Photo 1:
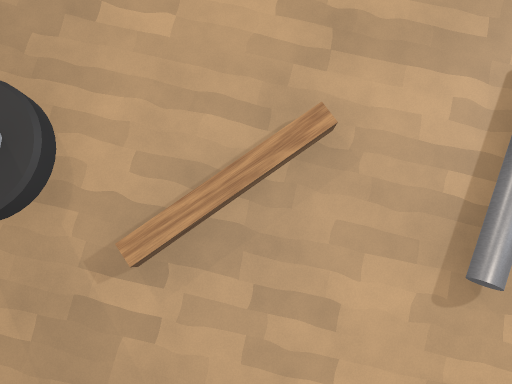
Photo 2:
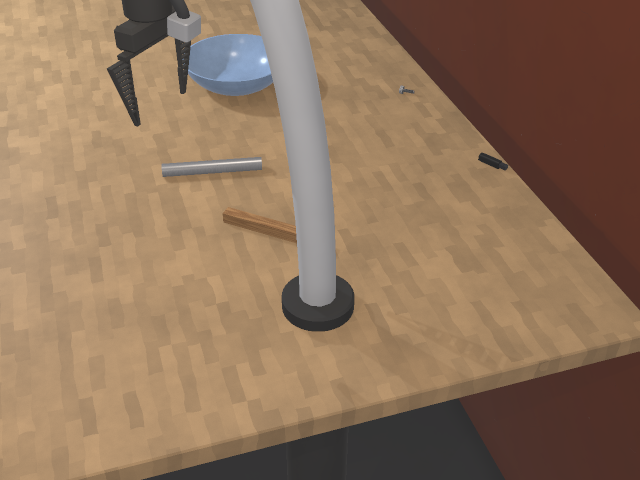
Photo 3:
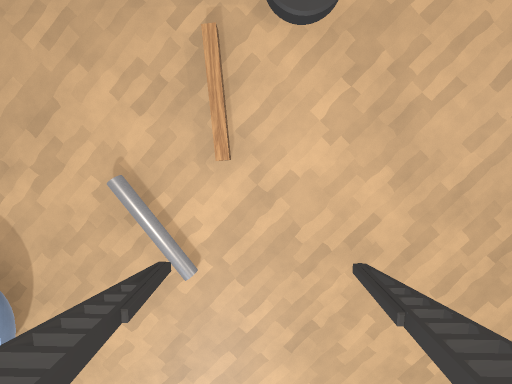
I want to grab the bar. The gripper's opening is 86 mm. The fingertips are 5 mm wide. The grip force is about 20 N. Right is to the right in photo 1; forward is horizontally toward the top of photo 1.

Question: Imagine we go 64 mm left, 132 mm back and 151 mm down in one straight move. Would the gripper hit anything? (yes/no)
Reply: no
